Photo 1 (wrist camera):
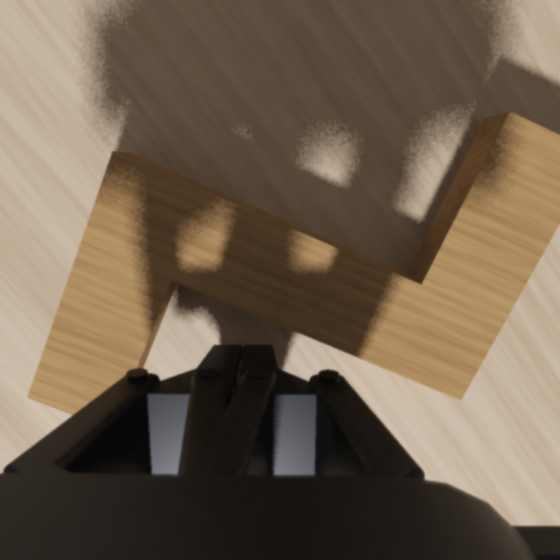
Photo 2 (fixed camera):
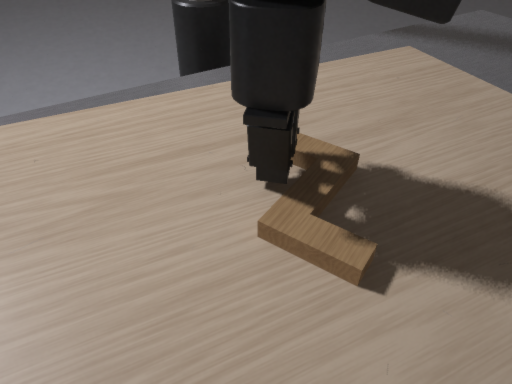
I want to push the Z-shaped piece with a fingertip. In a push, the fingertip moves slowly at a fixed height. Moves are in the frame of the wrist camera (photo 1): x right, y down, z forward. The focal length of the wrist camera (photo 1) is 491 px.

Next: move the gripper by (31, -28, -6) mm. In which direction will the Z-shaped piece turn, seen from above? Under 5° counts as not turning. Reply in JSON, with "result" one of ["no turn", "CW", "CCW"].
{"result": "CCW"}
